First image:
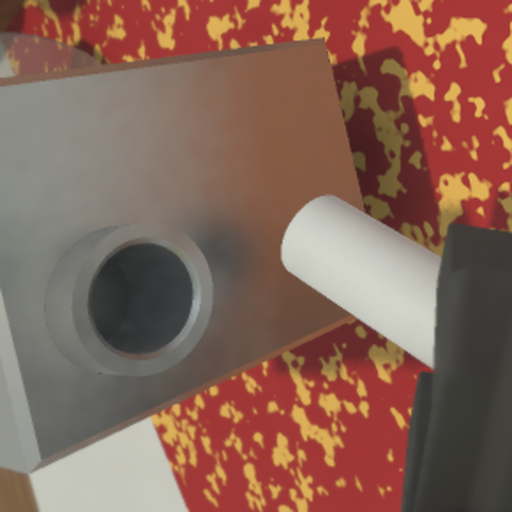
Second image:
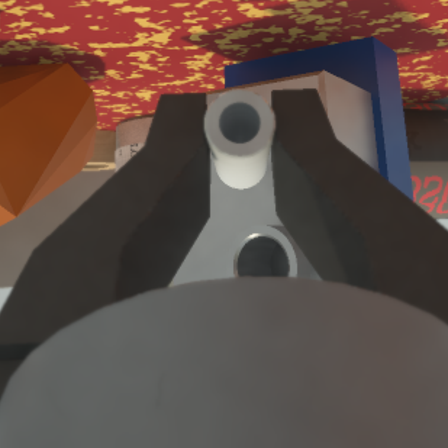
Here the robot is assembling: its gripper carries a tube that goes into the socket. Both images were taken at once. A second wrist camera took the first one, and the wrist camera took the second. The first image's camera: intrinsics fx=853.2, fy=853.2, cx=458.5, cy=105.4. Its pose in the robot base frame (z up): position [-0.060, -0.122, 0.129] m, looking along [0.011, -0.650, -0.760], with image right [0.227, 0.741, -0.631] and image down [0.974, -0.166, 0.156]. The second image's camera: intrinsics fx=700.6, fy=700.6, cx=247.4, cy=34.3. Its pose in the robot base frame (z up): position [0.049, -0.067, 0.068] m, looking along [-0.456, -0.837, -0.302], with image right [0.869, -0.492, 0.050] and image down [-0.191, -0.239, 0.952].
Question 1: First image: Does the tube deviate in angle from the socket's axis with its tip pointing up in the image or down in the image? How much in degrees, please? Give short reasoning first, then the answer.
Tip at (315, 235)
20 mm back along its center line: (407, 292)
If it were straight, that would be at (403, 225)
The difference has a component of 67.5 px down in the image
At about 7.03 px/mm, that's 67.5 / 7.03 = 9.6 mm
Its rear end leans asin(9.6 / 20) = 29° that way, so its tip points up in the image
Answer: up, 29°
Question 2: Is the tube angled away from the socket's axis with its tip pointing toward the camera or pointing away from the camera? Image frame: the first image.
toward
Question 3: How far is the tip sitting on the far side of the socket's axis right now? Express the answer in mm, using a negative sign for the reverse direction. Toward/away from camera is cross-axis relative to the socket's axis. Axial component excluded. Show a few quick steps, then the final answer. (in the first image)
The first image: tip at (315, 235), socket at (147, 297)
The second image: tip at (241, 162), socket at (260, 266)
Let g be the gap along the axis, d the offset away from the first image's camera, and s the offset downward in the first image
s ≈ -7.2 mm
In the first image it looks 24.7 mm out along the axis: 0.47 g + 0.88 d + 0.05 s = 24.7
In the second image it looks 3.1 mm out along the axis: 0.48 g - 0.22 d - 0.85 s = 3.1
Solving: g = 5.4 mm, d = 25.6 mm
Answer: 25.6
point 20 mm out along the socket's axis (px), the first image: (228, 294)
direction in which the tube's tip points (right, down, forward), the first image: [-0.76, -0.34, 0.55]
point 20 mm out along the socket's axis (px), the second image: (220, 269)
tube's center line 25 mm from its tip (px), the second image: (240, 147)
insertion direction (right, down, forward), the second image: [0.49, 0.24, 0.84]
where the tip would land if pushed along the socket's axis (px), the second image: (251, 164)
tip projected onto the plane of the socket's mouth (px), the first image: (293, 237)
